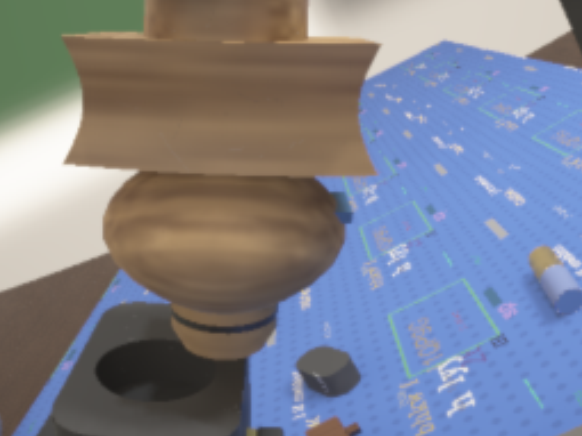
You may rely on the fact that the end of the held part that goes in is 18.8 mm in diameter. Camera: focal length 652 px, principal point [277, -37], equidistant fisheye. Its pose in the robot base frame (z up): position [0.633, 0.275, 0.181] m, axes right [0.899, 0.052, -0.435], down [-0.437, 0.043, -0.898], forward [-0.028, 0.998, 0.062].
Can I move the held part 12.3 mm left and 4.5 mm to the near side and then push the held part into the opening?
Yes. It's already straight, so go ahead.
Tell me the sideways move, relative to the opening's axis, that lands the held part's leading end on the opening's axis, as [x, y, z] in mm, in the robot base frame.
[-10.1, -6.8, 4.9]
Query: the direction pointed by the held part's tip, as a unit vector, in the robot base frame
[-0.45, -0.04, -0.89]
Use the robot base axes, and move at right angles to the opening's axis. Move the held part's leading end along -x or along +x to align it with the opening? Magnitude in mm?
-x, 10.1 mm
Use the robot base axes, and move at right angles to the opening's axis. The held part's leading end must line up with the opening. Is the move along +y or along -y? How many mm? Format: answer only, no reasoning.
-y, 6.8 mm
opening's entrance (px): [155, 368]
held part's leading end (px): [224, 339]
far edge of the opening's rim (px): [157, 339]
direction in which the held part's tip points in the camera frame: [-0.02, 1.00, -0.08]
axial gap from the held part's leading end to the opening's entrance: 3.1 mm
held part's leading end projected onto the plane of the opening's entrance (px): [224, 353]
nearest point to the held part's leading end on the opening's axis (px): [154, 353]
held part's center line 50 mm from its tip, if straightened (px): [219, 68]
